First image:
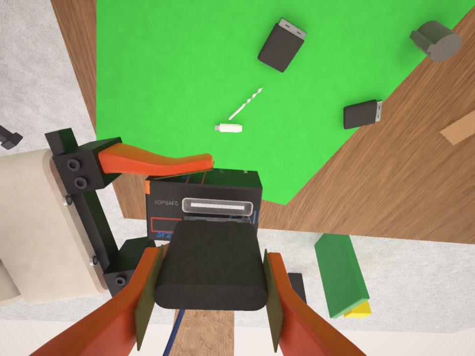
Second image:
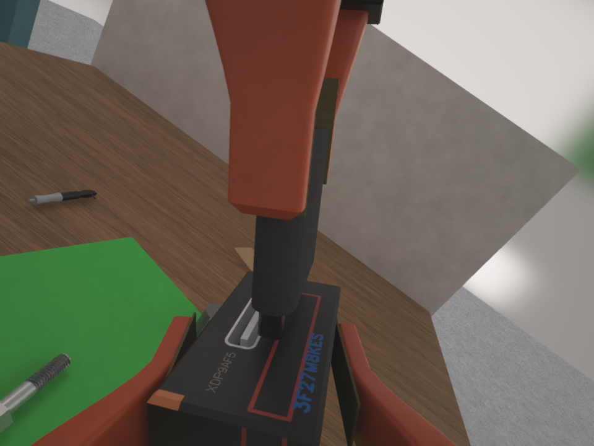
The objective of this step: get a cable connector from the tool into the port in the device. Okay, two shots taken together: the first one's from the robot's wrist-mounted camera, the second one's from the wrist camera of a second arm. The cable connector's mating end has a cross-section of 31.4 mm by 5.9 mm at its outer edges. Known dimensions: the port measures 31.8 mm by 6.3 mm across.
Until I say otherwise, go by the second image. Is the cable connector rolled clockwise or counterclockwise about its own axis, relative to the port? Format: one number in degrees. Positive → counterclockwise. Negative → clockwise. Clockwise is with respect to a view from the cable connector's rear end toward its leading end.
0.0

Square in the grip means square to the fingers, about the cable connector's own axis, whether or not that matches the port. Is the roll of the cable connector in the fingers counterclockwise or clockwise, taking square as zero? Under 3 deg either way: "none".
none

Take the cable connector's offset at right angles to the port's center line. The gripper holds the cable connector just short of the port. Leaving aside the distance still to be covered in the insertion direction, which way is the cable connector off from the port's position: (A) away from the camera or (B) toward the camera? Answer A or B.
B

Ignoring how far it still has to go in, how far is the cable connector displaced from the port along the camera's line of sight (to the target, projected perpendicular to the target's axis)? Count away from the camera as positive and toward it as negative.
-1.7 mm

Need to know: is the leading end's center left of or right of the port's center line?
Right

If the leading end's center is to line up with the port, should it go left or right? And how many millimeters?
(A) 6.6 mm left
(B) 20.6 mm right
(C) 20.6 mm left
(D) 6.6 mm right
A

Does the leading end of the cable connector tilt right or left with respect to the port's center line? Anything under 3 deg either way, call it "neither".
neither

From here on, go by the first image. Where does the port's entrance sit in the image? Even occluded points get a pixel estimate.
(217, 207)

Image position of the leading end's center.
(216, 222)

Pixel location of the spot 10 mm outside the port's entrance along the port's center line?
(216, 217)

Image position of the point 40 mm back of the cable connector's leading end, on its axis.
(212, 286)

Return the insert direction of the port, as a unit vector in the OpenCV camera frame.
[-0.03, -0.34, 0.94]

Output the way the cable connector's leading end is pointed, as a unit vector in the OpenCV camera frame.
[-0.05, -0.34, 0.94]

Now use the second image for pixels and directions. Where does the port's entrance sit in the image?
(260, 307)

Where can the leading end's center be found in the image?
(285, 302)

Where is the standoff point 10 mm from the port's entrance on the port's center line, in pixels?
(262, 274)

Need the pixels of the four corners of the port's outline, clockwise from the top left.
(265, 278), (284, 281), (252, 348), (225, 342)

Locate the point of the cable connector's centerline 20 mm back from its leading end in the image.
(291, 231)

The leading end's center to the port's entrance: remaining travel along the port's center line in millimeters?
3.0 mm

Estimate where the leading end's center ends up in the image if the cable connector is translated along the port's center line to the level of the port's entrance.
(284, 312)

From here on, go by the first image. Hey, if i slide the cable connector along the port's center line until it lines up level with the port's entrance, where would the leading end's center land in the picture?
(216, 219)
